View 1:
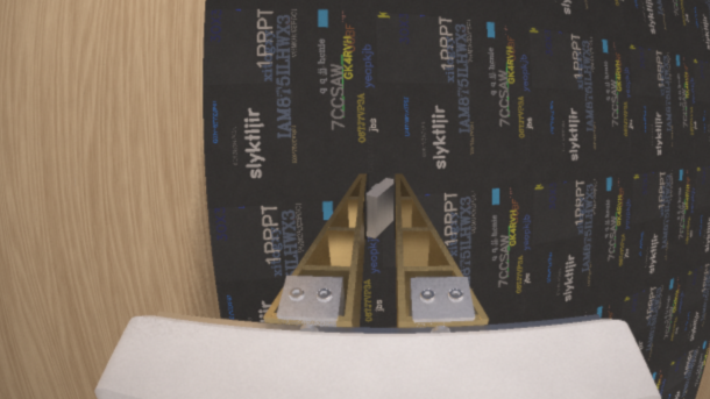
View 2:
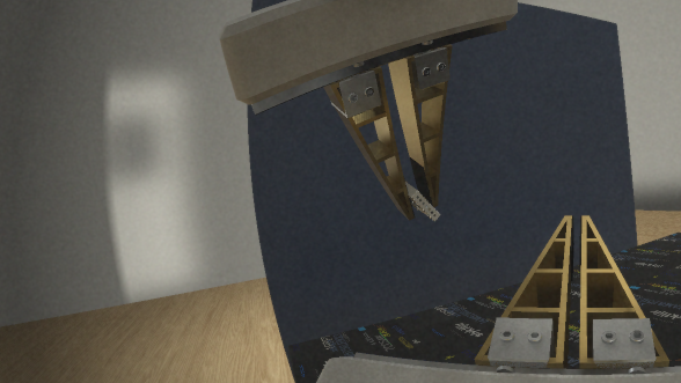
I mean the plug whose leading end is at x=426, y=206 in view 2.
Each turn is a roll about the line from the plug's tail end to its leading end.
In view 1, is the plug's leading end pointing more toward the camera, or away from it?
Away

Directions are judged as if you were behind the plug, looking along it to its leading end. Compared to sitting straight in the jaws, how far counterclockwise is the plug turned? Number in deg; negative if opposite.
-23

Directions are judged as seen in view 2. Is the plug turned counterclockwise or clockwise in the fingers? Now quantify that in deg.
Counterclockwise, 23°

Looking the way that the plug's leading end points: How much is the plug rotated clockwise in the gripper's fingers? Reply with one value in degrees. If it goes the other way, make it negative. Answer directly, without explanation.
23

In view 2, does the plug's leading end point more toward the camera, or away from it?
Toward
